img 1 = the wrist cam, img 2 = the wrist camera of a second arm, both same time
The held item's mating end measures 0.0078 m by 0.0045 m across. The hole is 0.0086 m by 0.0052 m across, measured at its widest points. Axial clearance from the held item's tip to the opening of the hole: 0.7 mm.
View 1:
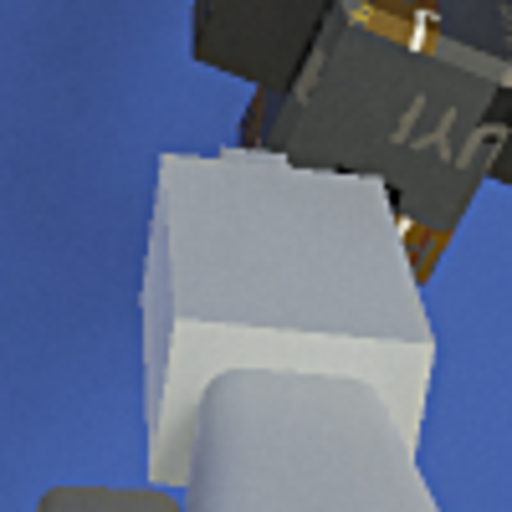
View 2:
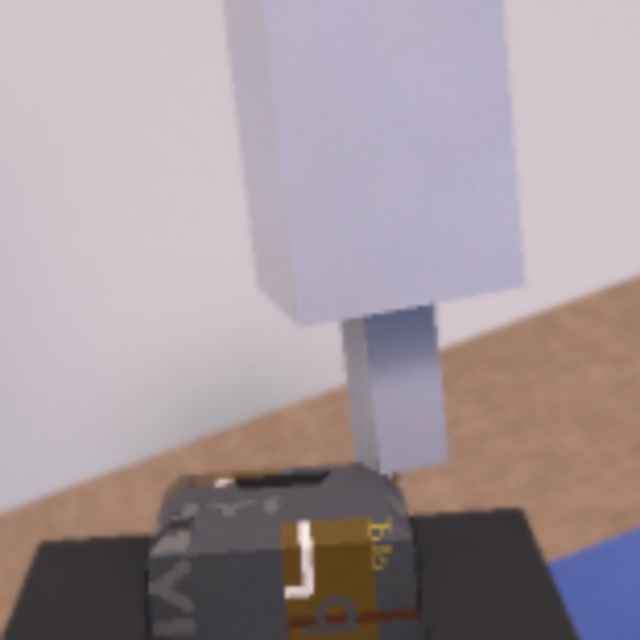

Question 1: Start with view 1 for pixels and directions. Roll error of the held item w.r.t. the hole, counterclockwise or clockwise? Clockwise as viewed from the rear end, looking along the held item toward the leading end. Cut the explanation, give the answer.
Counterclockwise
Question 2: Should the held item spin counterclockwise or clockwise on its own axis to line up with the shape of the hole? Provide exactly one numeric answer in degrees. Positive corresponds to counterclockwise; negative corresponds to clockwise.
-14.7
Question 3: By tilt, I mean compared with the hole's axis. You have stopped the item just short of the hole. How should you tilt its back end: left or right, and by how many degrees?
Left, 5.5°
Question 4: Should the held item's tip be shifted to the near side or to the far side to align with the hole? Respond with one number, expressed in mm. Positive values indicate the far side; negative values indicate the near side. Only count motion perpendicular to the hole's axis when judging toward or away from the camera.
3.1
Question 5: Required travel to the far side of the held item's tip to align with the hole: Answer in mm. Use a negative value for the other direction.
3.1
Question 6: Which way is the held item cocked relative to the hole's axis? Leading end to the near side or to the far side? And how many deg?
Far side, 7.4°
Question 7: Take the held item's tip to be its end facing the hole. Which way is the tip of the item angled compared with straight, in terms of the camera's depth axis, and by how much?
Away from the camera, 7.4°
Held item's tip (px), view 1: (249, 171)
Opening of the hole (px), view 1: (358, 199)
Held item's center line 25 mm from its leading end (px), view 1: (268, 281)
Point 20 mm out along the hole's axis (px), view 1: (360, 313)
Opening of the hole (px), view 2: (281, 480)
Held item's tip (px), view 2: (406, 461)
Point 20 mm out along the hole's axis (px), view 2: (263, 244)
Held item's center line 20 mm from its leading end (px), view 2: (384, 234)
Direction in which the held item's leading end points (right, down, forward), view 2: [0.08, 0.93, 0.35]
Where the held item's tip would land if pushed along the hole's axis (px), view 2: (407, 469)
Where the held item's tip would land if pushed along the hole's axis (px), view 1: (250, 168)
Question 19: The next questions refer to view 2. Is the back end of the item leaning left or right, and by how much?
Left, 2.2°
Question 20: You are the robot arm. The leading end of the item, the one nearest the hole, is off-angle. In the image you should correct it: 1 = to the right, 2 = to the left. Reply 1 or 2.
2
